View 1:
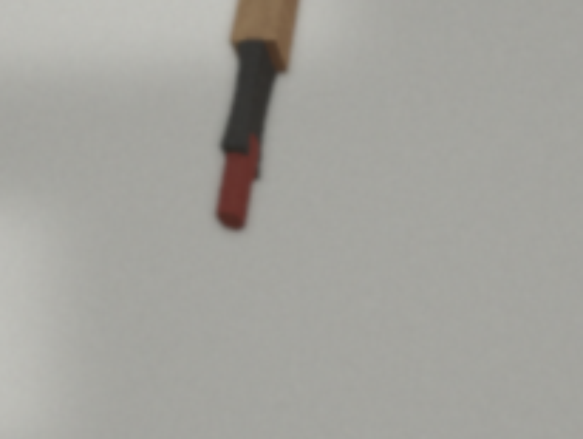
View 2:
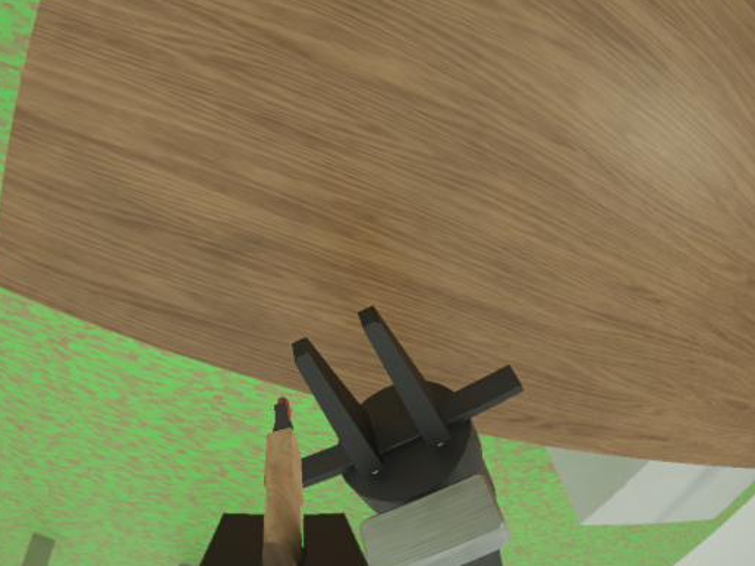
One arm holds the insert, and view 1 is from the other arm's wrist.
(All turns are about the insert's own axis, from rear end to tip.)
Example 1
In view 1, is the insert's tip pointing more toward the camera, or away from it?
Toward
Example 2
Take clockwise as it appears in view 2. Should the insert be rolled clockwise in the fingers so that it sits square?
Yes
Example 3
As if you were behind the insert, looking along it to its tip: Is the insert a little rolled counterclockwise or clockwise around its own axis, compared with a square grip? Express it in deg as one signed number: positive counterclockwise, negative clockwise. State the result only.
17
